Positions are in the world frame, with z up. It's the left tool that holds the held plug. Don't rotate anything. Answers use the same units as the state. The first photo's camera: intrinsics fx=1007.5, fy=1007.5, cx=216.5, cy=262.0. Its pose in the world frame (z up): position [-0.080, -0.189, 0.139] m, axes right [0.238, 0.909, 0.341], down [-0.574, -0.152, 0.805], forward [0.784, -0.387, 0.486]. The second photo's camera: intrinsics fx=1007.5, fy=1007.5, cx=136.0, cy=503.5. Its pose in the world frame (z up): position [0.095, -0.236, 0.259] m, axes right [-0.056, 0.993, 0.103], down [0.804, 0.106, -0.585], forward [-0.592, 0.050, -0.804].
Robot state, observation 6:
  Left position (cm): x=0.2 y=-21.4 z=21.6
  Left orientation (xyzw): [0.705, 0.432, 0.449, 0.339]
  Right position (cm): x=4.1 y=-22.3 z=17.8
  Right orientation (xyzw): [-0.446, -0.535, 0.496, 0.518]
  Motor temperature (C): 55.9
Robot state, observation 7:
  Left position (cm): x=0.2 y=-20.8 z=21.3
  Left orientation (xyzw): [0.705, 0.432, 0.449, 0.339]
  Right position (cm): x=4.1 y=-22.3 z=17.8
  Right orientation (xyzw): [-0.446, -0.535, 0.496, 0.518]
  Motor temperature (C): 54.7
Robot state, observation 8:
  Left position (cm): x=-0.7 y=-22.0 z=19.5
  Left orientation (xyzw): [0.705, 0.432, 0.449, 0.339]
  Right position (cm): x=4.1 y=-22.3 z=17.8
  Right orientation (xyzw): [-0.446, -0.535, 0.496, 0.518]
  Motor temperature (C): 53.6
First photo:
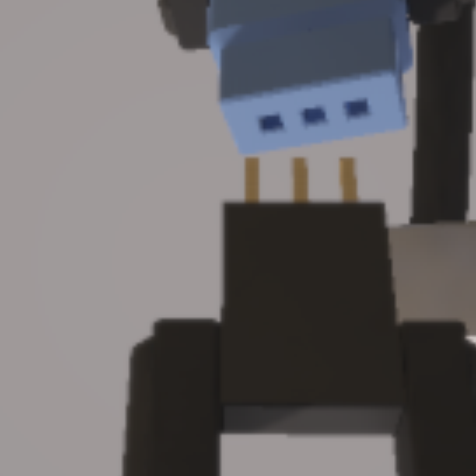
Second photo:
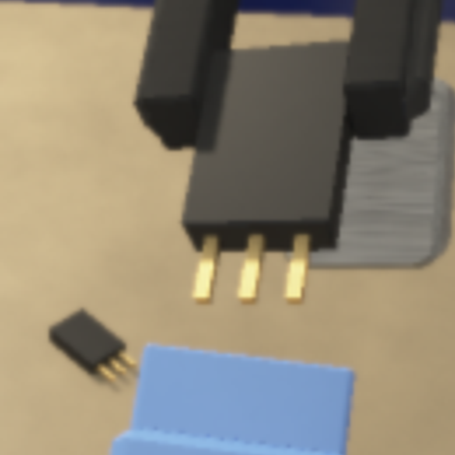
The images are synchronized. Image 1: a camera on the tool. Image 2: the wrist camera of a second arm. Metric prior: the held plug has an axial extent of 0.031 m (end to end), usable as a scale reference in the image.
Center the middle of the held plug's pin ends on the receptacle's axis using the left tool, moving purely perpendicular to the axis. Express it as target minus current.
x=0.2 y=0.0 z=0.4
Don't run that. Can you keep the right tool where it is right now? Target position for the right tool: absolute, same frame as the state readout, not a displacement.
x=4.1 y=-22.3 z=17.8
